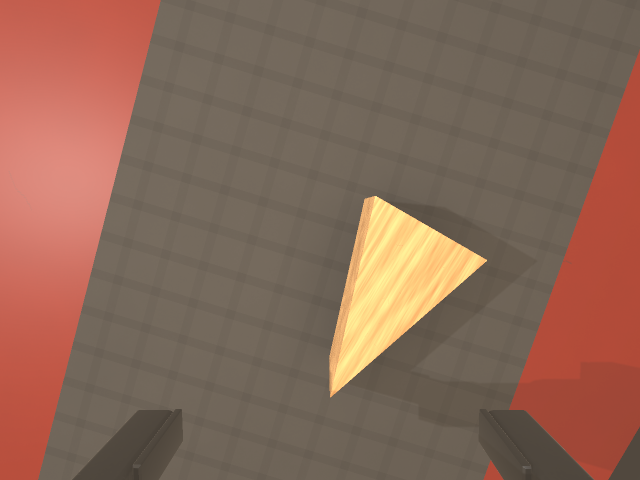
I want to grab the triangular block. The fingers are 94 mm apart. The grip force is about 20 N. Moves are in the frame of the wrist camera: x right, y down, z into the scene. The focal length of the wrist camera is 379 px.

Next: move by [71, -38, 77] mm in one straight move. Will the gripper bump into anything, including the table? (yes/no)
yes
